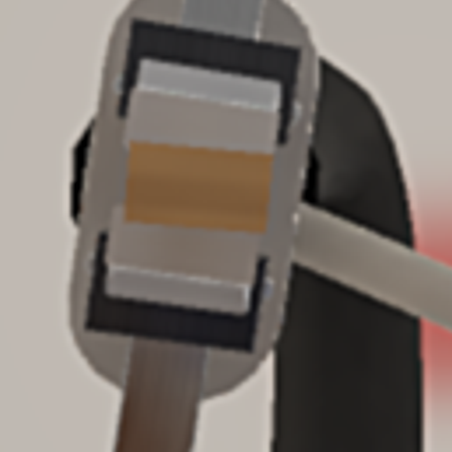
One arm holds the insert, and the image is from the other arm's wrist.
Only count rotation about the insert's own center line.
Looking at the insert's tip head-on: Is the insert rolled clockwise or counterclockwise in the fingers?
Counterclockwise
